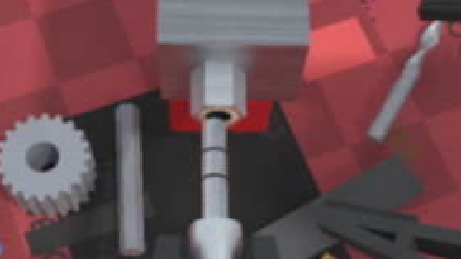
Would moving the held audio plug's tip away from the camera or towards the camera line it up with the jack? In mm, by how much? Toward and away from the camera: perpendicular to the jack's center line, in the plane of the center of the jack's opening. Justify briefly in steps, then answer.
Tip at (213, 122), jack at (218, 116)
Gap along the axis ≈ 2.0 mm
Pushed straight in, it lands at (213, 116)
Its miss has a component of 0.7 px towards the camera
Scale that way ≈ 1.88 px/mm
Offset = 0.7 / 1.88 = 0.4 mm
Answer: away, 0.4 mm
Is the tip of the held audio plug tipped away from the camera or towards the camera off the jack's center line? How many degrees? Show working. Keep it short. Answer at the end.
Tip at (213, 122)
30 mm back along its center line: (215, 228)
If it were straight, that would be at (213, 233)
The difference has a component of 4.1 px towards the camera
At about 1.34 px/mm, that's 4.1 / 1.34 = 3.1 mm
Its rear end leans asin(3.1 / 30) = 6° that way, so its tip points away from the camera
Answer: away, 6 deg
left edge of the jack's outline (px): (204, 116)
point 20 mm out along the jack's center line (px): (218, 188)
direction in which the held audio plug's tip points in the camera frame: [-0.02, -0.93, 0.37]
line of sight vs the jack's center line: 62 deg
